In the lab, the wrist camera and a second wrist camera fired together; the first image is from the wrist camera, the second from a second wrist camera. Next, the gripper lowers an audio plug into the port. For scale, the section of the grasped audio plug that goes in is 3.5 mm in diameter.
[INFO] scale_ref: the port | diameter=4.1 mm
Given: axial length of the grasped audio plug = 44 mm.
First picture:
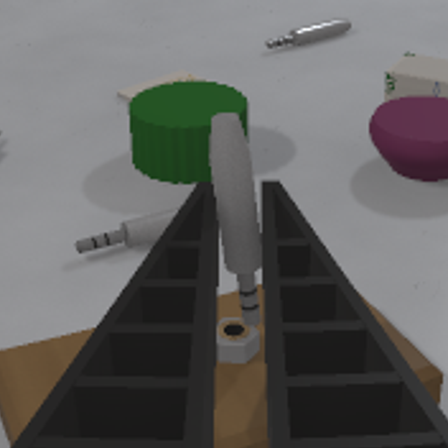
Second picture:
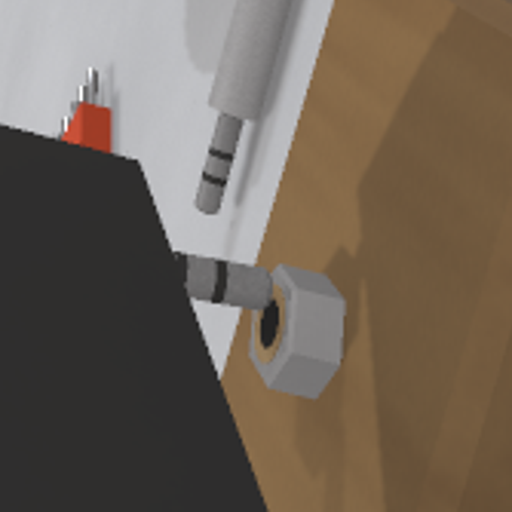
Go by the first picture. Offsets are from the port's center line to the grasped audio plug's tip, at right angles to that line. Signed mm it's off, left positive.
-3.6 mm

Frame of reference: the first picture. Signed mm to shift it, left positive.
3.6 mm

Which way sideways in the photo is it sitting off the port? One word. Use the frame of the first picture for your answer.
right

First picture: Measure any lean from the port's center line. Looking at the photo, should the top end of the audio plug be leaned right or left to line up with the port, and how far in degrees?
Right, 5.4°

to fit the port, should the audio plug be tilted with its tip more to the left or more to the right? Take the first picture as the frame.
left

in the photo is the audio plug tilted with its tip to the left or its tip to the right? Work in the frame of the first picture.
right
